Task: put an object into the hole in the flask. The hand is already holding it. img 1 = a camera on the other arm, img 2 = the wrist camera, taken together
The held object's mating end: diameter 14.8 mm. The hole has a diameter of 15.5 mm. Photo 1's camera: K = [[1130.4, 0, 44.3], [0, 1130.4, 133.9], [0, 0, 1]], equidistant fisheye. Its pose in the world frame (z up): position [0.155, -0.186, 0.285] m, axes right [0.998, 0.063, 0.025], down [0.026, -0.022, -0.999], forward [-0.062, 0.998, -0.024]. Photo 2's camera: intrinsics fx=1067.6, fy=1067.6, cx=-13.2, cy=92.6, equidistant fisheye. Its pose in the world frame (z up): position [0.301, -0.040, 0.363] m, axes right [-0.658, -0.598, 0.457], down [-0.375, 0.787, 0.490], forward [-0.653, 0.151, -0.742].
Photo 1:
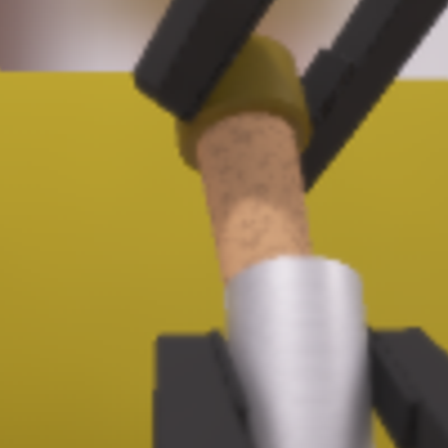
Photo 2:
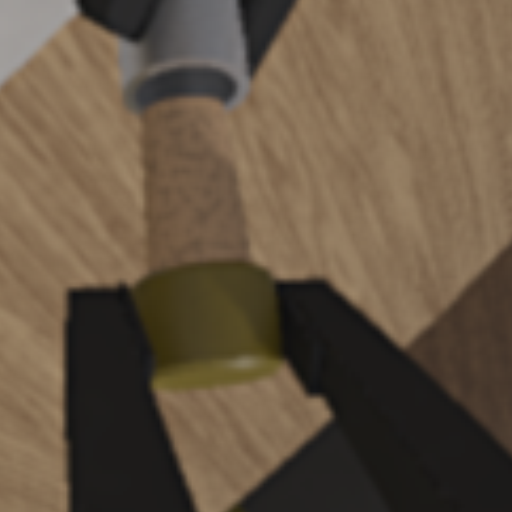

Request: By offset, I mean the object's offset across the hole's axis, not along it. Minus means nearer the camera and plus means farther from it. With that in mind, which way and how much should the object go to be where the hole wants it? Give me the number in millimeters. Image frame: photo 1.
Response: -2 mm

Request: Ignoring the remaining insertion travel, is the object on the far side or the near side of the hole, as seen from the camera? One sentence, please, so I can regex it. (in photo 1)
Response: It is on the far side.

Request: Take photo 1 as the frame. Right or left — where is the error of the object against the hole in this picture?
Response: Left

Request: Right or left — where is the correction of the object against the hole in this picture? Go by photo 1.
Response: Right

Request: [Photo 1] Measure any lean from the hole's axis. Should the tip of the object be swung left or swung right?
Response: It should be swung left.

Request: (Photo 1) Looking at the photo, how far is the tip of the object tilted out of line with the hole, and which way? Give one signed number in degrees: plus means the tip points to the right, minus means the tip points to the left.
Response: 6°
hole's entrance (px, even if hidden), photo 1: [293, 290]
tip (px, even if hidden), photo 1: [270, 288]
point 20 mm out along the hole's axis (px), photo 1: [285, 169]
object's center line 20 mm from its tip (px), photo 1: [250, 173]
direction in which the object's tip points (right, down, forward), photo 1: [0.04, 0.79, -0.62]
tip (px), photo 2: [182, 114]
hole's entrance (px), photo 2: [186, 92]
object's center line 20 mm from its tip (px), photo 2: [197, 242]
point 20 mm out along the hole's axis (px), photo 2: [199, 217]
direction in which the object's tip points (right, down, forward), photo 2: [-0.04, -0.91, 0.41]
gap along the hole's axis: 0.002 m
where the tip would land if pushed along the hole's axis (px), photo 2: [181, 105]
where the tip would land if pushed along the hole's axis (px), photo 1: [271, 298]
